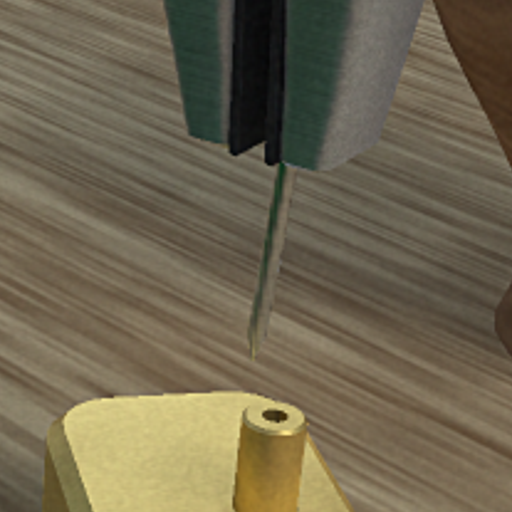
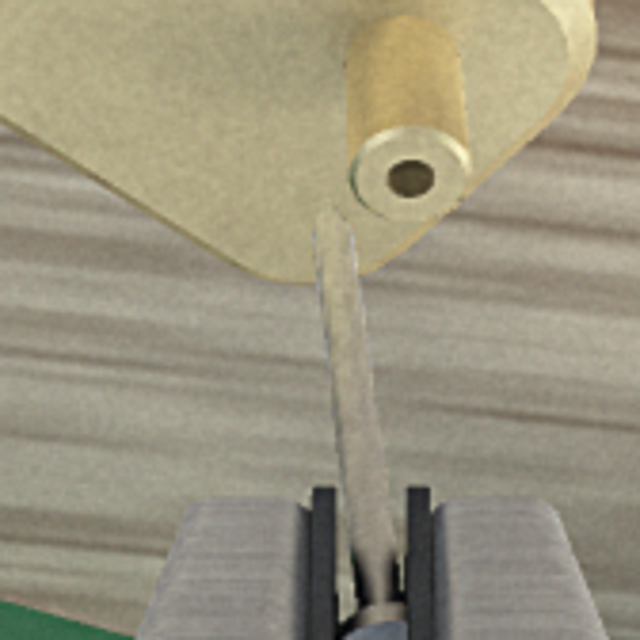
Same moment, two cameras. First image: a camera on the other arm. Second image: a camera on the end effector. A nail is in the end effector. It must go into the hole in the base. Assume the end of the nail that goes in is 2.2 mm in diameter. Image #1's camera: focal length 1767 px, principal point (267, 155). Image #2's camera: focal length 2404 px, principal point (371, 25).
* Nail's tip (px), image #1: (252, 359)
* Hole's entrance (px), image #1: (275, 415)
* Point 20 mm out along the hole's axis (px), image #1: (294, 241)
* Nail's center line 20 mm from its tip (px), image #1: (283, 189)
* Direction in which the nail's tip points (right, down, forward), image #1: [-0.16, 0.92, 0.36]
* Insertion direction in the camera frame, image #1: [-0.10, 0.93, 0.35]
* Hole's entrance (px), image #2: (410, 178)
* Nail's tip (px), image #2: (327, 197)
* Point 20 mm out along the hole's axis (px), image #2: (429, 432)
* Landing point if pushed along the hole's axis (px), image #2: (326, 151)
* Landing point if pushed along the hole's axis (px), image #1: (248, 393)
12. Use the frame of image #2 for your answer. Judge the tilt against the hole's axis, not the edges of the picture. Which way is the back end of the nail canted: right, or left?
It's canted right.
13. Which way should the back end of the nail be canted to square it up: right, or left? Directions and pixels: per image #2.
It should be canted left.
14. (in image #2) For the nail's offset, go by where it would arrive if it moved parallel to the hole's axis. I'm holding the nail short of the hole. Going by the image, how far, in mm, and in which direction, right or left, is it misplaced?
4.6 mm, left
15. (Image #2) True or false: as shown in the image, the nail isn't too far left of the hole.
False
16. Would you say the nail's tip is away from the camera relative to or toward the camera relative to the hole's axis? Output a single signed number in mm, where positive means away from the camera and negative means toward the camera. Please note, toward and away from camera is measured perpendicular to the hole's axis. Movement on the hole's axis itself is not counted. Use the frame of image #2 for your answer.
-2.3
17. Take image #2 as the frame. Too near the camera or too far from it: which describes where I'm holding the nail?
Too near the camera.
